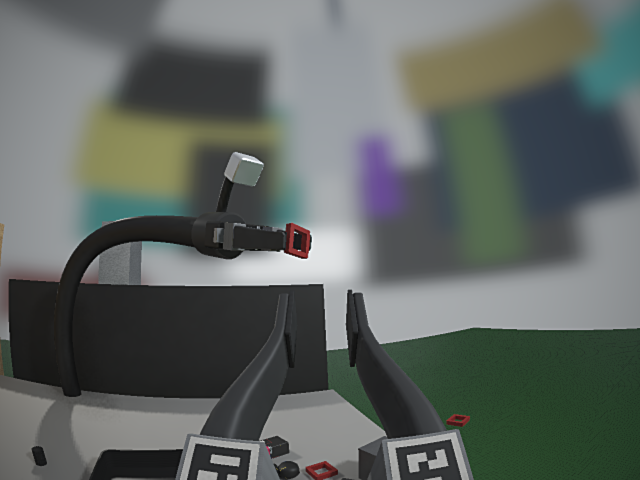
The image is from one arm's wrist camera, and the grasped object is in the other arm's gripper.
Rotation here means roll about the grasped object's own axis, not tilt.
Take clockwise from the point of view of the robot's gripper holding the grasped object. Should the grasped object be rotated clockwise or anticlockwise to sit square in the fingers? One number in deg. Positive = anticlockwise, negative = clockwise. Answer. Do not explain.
-12
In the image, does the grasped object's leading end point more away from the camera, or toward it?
Toward
